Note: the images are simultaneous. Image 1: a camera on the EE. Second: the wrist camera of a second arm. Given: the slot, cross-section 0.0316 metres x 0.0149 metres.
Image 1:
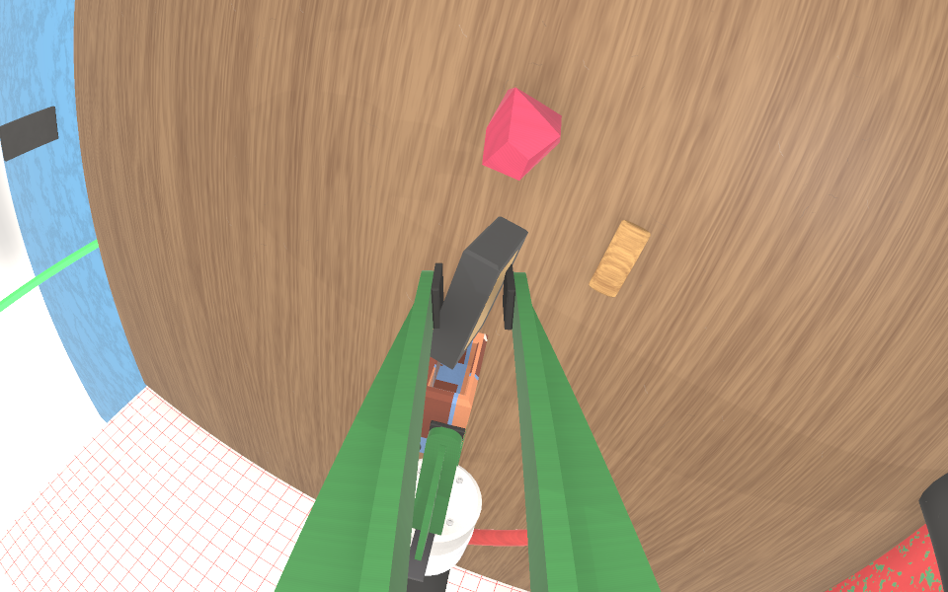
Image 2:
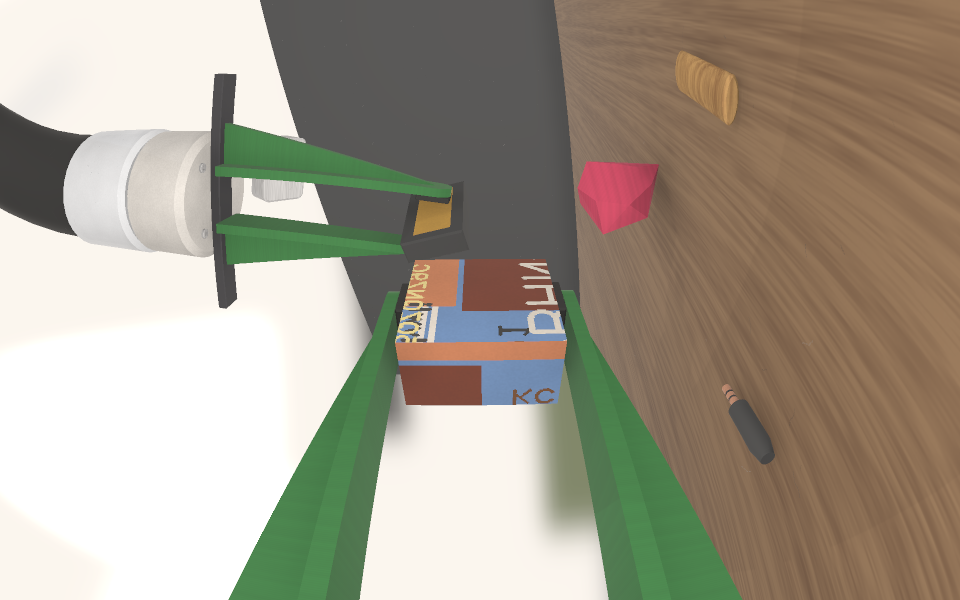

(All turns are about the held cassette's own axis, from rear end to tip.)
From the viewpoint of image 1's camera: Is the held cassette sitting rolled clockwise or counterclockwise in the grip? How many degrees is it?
clockwise, 24°
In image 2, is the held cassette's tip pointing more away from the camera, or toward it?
toward
